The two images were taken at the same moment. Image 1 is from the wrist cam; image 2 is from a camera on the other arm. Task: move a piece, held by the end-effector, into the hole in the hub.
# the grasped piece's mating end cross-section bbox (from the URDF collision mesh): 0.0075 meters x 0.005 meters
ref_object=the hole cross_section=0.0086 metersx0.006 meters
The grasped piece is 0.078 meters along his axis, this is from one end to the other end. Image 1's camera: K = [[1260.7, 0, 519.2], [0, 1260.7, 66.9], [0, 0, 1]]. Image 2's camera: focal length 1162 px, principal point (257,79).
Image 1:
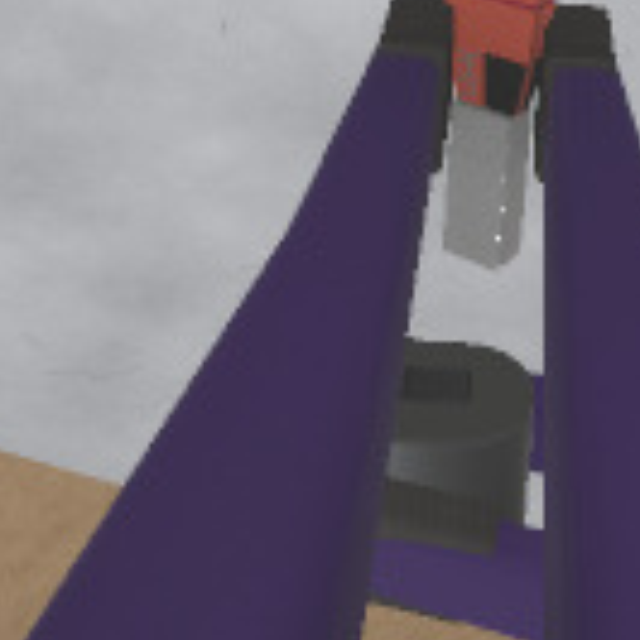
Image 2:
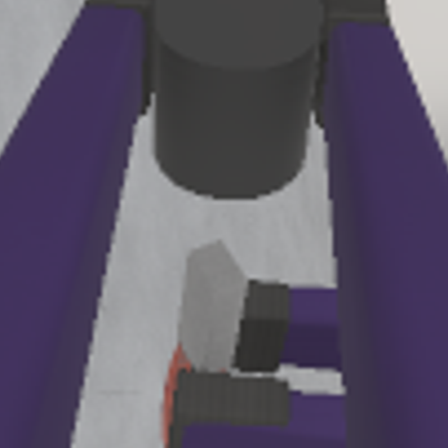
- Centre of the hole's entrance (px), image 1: (436,384)
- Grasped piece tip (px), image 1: (481,252)
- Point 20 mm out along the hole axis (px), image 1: (440,250)
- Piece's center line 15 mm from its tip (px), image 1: (489,136)
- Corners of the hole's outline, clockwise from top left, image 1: (403,366), (472,369), (470,403), (398,399)
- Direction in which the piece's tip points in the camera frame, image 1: [-0.08, 0.91, 0.40]
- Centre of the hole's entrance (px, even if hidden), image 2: (225,128)
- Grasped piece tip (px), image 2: (218,264)
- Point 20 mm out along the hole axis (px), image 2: (219,235)
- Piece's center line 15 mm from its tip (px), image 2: (206,334)
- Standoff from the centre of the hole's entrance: 20.2 mm
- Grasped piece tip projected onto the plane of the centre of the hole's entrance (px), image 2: (224,156)
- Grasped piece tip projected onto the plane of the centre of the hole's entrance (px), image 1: (475,387)
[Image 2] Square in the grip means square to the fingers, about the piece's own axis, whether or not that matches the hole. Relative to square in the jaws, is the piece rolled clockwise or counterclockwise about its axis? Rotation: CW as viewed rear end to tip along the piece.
Clockwise
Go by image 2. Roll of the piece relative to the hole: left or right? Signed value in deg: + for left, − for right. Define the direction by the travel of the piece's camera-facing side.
-30.9
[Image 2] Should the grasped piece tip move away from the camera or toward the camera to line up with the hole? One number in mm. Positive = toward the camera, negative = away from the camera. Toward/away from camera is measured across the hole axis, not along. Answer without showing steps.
-4.7
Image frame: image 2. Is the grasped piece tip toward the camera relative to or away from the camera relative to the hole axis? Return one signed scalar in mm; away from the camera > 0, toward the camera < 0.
-4.7
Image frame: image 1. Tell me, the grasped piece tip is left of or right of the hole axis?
Right
